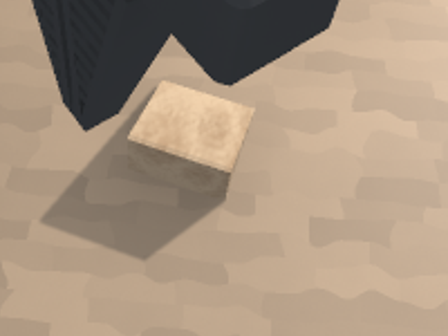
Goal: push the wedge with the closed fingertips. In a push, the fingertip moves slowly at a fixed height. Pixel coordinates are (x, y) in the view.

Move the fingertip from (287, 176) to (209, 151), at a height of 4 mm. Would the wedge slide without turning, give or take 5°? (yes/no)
yes
